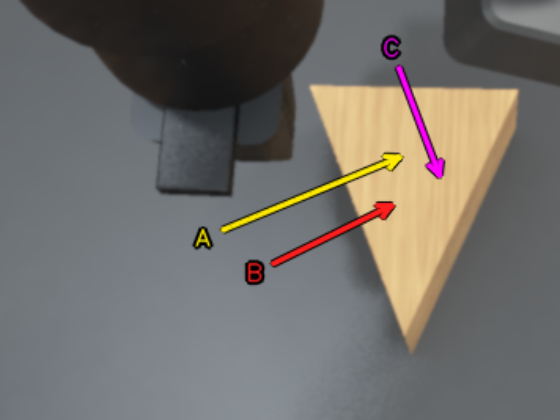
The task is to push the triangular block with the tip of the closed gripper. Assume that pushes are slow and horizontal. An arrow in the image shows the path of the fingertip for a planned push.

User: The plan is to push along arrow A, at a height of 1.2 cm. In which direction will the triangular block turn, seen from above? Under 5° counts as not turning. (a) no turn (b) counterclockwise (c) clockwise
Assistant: c
